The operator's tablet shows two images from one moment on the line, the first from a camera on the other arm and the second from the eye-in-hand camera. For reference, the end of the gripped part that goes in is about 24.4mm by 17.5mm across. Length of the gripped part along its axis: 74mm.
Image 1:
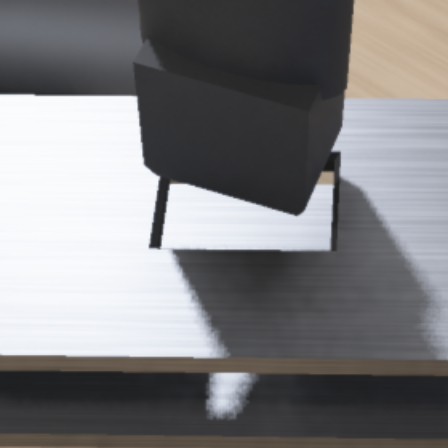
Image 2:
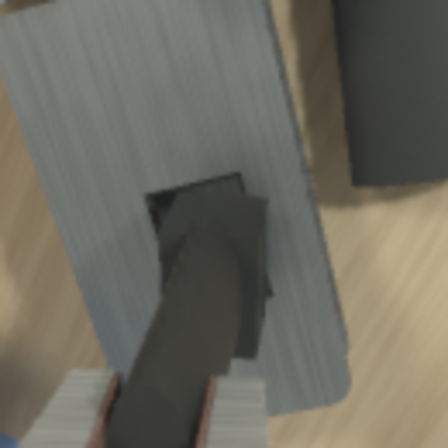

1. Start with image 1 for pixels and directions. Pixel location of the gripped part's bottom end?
(244, 157)

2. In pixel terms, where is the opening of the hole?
(247, 198)

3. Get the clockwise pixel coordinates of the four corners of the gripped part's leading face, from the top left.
(194, 102), (331, 141), (297, 216), (155, 175)

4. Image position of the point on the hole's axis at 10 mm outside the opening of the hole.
(241, 149)

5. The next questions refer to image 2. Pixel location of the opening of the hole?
(209, 246)

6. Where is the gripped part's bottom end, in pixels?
(225, 248)

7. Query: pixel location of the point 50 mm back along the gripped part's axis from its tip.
(182, 381)

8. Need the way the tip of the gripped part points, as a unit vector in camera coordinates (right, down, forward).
[0.08, -0.52, 0.85]

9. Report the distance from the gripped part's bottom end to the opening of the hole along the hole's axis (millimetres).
4.5 mm

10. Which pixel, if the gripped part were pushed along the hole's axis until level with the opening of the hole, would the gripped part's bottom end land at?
(227, 241)

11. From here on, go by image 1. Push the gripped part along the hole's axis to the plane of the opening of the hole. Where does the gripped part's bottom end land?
(247, 180)

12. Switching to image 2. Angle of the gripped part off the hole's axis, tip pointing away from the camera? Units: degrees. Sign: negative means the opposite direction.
-5.4

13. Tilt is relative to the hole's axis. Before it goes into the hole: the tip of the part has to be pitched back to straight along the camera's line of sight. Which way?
Away from the lens

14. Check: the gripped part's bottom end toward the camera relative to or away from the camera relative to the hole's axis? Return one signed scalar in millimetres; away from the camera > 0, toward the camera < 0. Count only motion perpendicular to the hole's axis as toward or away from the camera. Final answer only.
-2.4

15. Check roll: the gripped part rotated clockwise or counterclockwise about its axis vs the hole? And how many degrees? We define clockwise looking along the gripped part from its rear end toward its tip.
clockwise, 16.1°

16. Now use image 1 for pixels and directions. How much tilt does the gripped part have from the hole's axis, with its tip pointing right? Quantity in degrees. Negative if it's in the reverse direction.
-4.0

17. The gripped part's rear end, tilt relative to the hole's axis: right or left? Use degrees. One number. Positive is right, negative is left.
+4.0
